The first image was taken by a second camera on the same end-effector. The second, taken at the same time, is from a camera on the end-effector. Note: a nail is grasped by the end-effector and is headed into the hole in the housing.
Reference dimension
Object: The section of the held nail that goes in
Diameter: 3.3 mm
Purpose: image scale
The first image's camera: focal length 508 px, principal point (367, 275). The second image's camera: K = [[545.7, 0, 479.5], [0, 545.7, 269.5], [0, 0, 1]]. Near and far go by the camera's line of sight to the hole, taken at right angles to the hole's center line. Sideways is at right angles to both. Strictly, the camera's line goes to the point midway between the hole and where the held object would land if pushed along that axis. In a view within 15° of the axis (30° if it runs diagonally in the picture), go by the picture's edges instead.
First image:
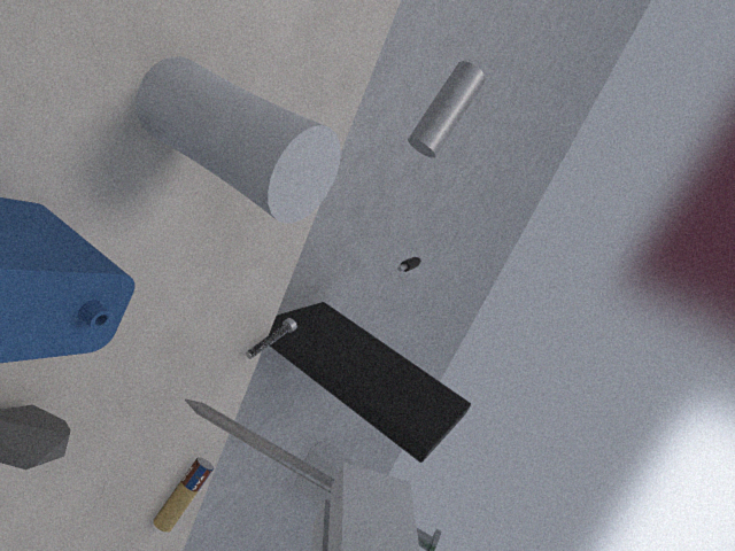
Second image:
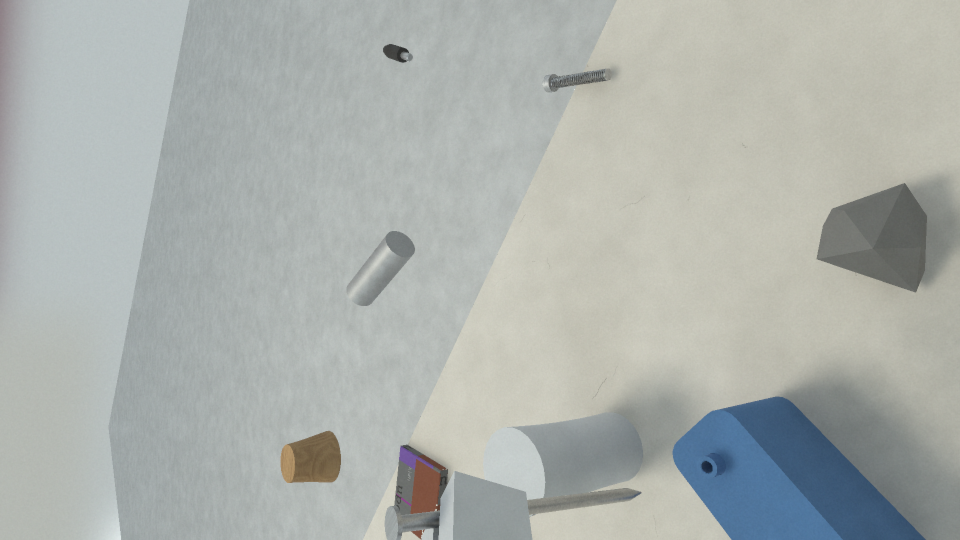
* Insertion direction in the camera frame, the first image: [-0.78, -0.50, 0.37]
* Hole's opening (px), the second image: (706, 467)
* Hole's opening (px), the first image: (101, 320)
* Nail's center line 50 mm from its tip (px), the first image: (353, 498)
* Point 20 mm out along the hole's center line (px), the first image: (144, 359)
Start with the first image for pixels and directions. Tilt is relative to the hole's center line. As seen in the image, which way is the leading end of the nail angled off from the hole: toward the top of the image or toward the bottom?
bottom
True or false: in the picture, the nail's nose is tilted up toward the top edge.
False
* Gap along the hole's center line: 37.9 mm
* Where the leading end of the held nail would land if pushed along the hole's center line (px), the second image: (708, 467)
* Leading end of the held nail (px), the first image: (185, 399)
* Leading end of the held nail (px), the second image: (640, 492)
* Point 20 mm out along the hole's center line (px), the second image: (673, 479)
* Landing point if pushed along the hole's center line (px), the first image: (99, 321)
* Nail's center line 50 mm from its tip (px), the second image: (480, 513)
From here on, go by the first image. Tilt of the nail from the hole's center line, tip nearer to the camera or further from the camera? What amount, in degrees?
Nearer, 5°
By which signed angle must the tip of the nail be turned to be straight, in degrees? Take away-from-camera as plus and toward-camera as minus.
+5°
